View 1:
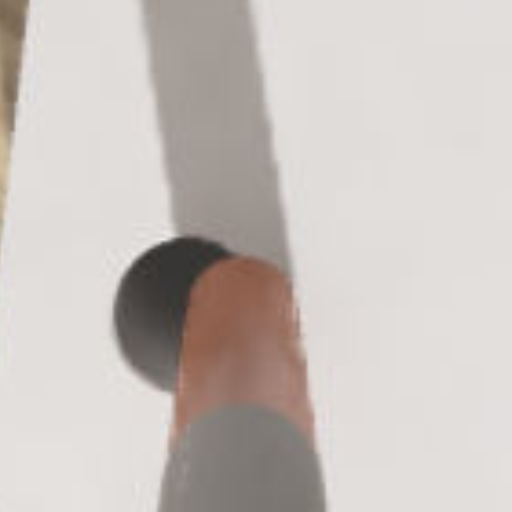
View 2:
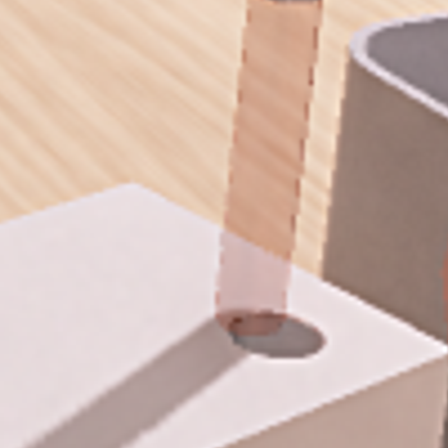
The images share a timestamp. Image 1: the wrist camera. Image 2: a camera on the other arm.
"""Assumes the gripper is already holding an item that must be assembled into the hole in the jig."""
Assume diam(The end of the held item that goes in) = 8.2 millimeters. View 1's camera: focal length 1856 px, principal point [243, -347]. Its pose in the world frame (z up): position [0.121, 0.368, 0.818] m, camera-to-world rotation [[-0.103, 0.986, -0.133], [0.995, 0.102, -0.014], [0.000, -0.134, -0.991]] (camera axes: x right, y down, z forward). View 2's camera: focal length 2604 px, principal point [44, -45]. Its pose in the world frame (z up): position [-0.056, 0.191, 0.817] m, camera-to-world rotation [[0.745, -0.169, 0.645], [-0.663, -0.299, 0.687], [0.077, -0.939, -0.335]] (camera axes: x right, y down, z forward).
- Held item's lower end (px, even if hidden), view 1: [243, 311]
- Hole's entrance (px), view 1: [186, 313]
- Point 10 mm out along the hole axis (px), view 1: [182, 346]
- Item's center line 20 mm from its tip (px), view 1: [242, 381]
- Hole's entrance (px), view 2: [277, 335]
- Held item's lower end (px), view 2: [248, 321]
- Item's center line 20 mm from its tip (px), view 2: [266, 165]
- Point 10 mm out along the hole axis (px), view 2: [286, 257]
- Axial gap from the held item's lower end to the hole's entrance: 0 mm
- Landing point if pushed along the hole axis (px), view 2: [248, 322]
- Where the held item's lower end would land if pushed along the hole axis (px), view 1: [243, 310]
